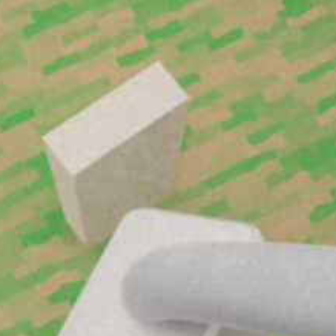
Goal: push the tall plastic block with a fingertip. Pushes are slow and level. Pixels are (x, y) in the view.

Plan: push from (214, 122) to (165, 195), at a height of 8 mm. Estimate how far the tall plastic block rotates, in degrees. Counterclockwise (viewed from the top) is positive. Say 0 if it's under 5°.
-40
